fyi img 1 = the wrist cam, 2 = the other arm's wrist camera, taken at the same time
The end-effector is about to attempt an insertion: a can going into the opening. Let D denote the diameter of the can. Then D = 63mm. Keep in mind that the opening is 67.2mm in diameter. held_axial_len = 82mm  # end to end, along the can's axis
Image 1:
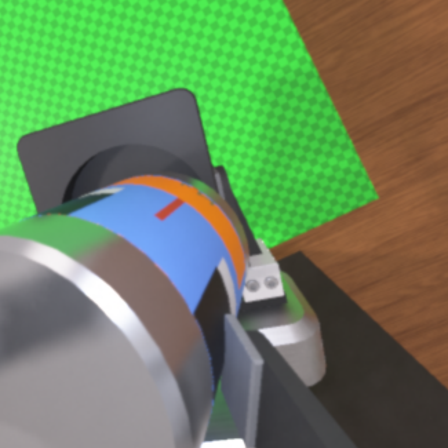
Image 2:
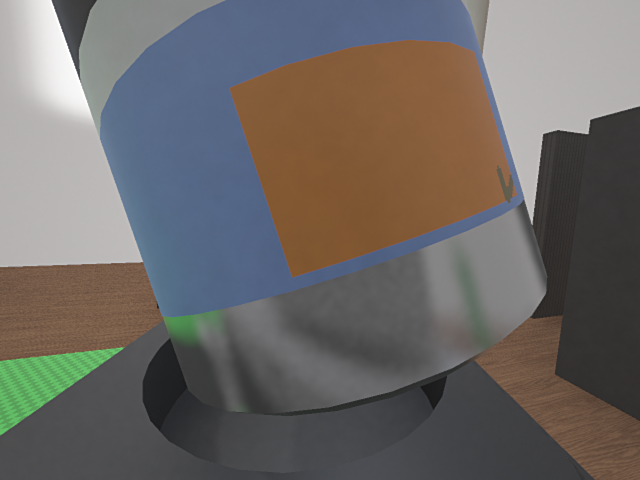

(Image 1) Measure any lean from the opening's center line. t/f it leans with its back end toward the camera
false

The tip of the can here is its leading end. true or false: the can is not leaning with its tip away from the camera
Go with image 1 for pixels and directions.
true

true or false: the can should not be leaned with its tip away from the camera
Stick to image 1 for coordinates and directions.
false

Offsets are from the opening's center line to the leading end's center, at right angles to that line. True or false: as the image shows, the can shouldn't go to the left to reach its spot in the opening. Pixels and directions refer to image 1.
False

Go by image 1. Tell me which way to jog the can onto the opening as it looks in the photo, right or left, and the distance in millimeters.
Left, 14.6 millimeters

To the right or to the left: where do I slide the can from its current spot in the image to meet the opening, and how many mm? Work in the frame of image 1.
To the left, 14.6 mm

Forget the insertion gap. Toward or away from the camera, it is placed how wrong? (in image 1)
Too far away from the camera

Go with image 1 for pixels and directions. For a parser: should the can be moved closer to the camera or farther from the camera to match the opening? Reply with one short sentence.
It should be moved closer to the camera.

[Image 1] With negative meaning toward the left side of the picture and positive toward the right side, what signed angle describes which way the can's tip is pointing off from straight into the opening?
+18°

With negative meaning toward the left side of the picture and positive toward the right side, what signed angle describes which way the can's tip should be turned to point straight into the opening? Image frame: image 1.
-18°

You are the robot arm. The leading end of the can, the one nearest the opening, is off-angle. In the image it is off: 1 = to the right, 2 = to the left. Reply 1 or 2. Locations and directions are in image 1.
1
